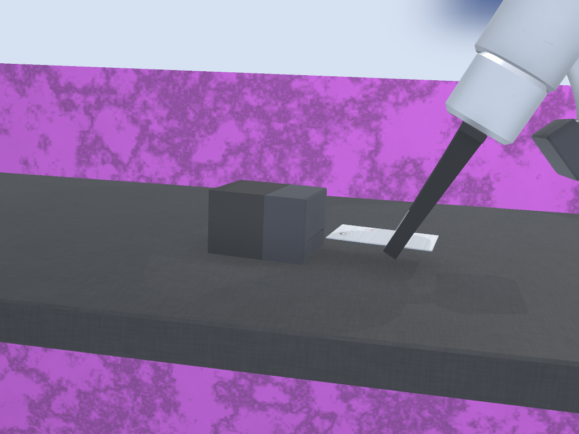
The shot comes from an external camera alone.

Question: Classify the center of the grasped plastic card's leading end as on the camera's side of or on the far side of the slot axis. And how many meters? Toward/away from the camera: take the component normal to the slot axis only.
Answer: Hard to tell from this view: probably between 0.0020 m to the camera's side and 0.0140 m to the far side. A closer look or another angle would help.
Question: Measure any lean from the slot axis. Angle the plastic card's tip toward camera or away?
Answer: toward
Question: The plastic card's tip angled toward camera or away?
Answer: away
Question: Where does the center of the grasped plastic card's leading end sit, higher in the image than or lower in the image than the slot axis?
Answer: Higher
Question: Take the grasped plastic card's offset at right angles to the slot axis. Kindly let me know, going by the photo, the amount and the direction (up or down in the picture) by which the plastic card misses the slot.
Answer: Up, 6.3 mm
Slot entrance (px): (315, 236)
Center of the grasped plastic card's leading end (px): (334, 230)
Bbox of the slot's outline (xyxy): [307, 228, 323, 244]
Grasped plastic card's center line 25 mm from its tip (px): (362, 234)
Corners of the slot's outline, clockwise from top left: (307, 241), (323, 228), (322, 231), (307, 244)
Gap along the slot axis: 0.0157 m
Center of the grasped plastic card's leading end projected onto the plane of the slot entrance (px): (316, 228)
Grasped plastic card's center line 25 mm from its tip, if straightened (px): (362, 234)
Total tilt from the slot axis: 2.4 degrees
